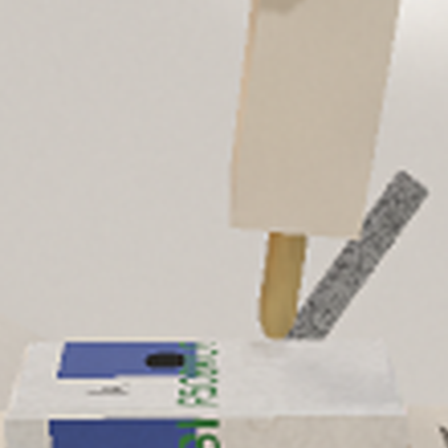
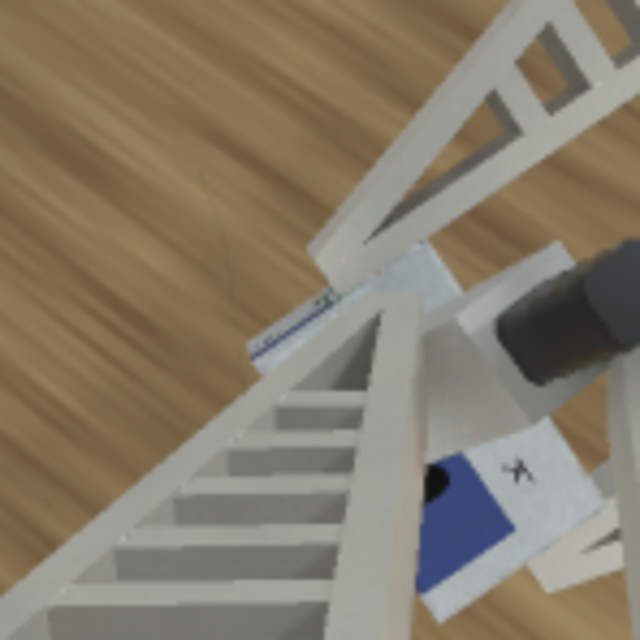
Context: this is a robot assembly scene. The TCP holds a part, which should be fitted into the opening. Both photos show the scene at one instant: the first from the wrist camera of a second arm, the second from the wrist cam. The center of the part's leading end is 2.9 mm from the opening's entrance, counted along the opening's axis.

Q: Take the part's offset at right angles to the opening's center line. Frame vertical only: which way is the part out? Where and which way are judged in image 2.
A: Toward the top

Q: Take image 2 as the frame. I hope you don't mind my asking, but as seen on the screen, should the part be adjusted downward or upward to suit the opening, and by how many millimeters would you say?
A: Downward, 8 mm

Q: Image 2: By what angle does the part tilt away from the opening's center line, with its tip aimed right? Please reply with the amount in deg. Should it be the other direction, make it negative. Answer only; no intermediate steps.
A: -11

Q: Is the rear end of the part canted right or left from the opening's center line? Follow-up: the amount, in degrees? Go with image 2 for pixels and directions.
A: Right, 11°

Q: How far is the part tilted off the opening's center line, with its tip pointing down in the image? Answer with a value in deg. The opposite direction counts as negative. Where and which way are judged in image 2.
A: +16

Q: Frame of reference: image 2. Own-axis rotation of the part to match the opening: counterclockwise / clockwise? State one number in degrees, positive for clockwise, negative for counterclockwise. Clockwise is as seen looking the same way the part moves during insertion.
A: 0

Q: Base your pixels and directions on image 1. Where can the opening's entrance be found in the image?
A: [165, 360]

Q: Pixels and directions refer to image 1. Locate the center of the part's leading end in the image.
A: [274, 329]

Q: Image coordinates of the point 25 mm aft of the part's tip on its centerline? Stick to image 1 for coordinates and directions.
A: [313, 65]

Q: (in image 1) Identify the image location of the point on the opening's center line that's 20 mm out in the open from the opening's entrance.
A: [160, 131]

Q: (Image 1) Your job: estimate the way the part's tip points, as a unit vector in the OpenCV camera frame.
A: [-0.10, 0.78, 0.62]

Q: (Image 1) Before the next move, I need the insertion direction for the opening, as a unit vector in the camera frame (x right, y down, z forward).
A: [0.01, 0.94, 0.34]

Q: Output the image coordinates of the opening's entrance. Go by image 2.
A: [425, 485]

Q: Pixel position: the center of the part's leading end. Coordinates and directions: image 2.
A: [380, 408]

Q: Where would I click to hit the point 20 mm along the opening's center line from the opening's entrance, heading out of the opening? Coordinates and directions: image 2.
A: [451, 525]

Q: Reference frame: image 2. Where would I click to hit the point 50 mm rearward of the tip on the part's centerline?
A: [573, 320]

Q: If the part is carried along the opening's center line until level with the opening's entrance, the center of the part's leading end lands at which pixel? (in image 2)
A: [377, 403]

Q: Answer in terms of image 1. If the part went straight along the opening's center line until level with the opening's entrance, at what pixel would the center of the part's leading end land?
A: [274, 361]

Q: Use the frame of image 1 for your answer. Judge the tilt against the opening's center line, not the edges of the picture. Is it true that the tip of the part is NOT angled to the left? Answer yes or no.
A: no
